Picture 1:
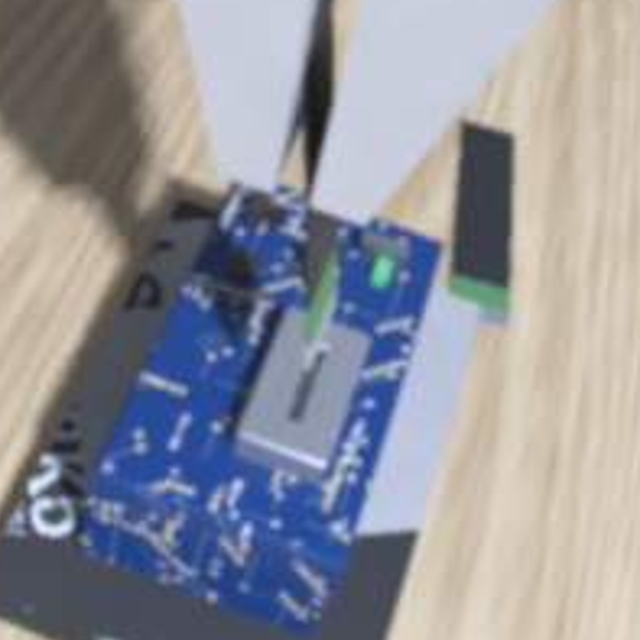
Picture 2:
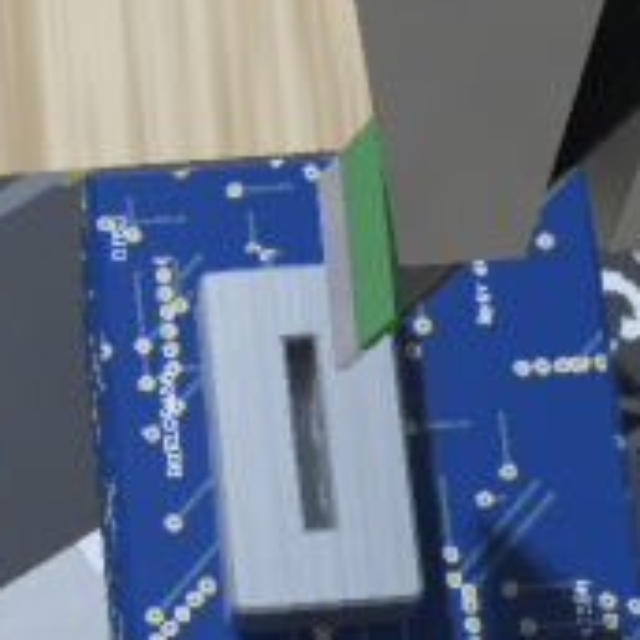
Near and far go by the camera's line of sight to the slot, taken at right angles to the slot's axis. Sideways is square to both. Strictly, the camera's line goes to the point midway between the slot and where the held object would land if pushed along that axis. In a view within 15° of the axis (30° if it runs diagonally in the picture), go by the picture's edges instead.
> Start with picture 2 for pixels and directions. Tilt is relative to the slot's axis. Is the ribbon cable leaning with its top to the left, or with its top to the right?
Top to the right

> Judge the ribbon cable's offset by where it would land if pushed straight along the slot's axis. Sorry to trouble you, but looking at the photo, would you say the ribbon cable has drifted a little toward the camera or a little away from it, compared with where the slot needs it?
away

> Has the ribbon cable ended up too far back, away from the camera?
Yes

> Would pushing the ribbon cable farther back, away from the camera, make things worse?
Yes

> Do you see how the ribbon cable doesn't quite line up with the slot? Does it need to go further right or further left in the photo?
It needs to go further right.

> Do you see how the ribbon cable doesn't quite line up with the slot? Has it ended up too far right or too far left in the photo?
It's ended up too far left.
